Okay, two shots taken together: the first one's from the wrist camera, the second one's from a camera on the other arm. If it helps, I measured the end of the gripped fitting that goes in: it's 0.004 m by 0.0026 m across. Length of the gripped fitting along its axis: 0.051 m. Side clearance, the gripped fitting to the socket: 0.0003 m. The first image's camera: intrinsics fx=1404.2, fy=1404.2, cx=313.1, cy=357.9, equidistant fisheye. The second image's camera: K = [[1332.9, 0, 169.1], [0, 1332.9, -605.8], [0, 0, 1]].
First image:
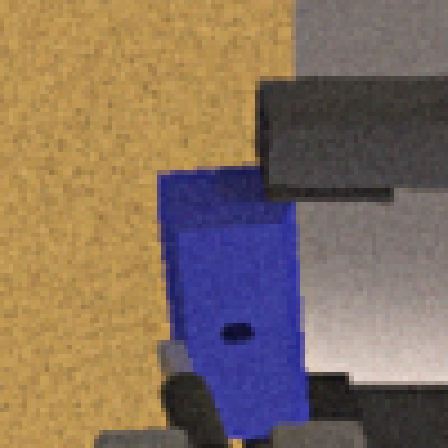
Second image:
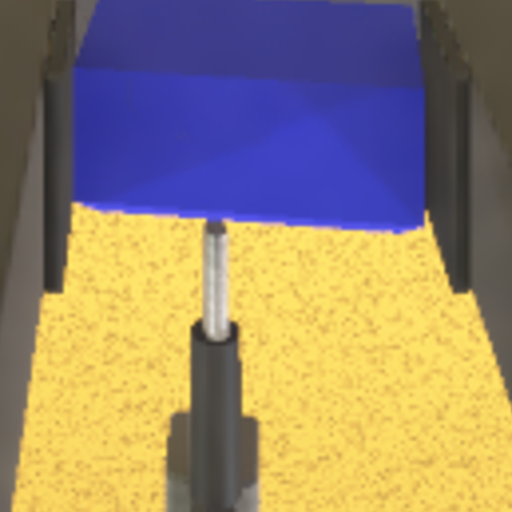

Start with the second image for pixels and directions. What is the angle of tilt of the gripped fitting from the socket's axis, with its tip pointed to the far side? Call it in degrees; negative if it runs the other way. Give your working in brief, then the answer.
Tip at [215, 227]
20 mm back along its center line: [215, 417]
If it were straight, that would be at [216, 400]
The difference has a component of 18.1 px to the near side
At about 6.8 px/mm, that's 18.1 / 6.8 = 2.7 mm
Its rear end leans asin(2.7 / 20) = 8° that way, so its tip points to the far side
So: +8
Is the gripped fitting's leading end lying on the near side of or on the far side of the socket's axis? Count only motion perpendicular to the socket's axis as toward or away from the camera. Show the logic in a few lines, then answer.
The second image: tip at [215, 227], socket at [249, 183]
The first image: tip at [170, 349], socket at [237, 333]
Let g be the gap along the axis, d the offset away from the second image's camera, and s the offset to the right in the second image
s ≈ -3.7 mm
In the second image it looks 4.5 mm out along the axis: 0.86 g - 0.52 d - 0.01 s = 4.5
In the first image it looks -8.5 mm across the axis (right is positive): -0.99 d - 0.11 s = -8.5
Solving: g = 10.6 mm, d = 9.0 mm
So: Far side
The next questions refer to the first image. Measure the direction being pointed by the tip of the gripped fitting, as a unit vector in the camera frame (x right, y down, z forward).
[-0.24, -0.47, 0.85]
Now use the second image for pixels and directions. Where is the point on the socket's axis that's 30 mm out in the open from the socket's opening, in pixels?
[249, 460]
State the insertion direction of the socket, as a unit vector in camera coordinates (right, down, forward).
[0.00, -1.00, -0.01]
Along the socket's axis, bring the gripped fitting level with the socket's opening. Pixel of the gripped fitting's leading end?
[215, 134]
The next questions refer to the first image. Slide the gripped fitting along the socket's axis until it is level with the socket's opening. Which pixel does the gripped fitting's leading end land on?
[168, 310]
